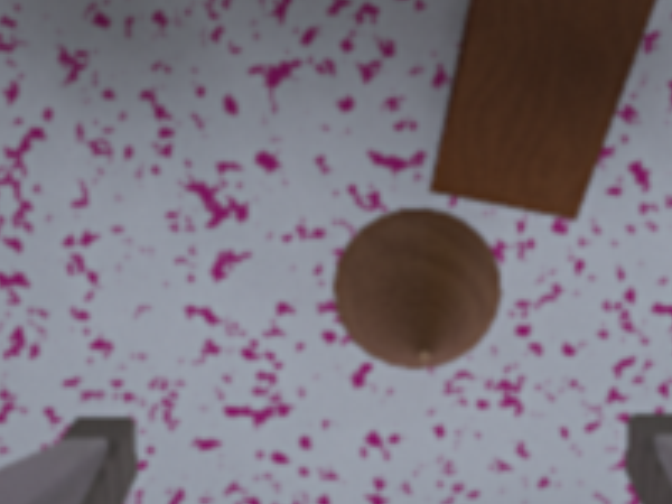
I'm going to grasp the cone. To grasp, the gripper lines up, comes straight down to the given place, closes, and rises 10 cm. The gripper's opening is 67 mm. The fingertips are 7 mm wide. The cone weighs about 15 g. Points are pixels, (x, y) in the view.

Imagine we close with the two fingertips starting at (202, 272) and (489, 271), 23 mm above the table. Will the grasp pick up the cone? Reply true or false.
false
